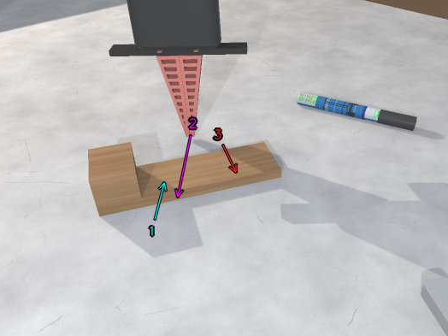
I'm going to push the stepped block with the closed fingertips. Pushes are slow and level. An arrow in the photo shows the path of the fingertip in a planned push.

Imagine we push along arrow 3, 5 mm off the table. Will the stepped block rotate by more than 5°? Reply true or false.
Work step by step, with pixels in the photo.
The push goes from (222, 145) to (235, 171).
In the photo, it goes mostly down.
The center of mass is at (162, 174). Projected to the push's height, it's at (163, 181).
The push's line passes right of the center of mass.
Pushing down, right of the center of mass, turns it clockwise.
Answer: true
